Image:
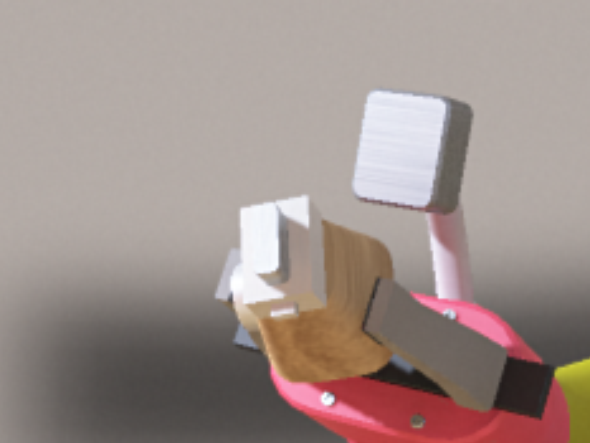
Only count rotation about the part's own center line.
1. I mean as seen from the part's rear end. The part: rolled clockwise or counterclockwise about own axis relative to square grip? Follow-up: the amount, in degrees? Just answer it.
Clockwise, 23°
